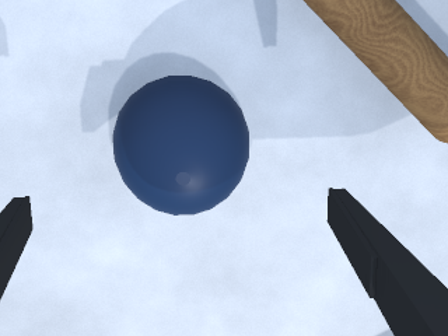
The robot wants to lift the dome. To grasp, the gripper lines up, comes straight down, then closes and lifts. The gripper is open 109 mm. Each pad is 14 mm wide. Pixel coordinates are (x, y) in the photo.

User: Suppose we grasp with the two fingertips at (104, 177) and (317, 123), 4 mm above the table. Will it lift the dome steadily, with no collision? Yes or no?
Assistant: Yes
